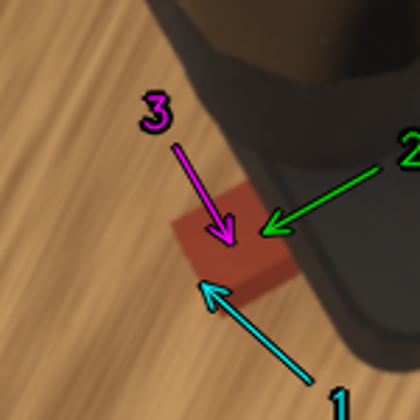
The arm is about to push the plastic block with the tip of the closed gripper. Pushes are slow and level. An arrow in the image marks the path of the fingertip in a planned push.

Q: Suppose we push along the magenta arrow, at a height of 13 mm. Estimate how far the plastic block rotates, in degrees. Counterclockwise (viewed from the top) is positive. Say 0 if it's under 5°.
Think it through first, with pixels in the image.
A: The push goes from (175, 147) to (230, 242).
In the image, it goes mostly down.
The center of mass is at (237, 250). Projected to the push's height, it's at (238, 254).
The push's line passes through the center of mass.
Pushing down, through the center of mass, slides it with almost no turn.
Answer: 0
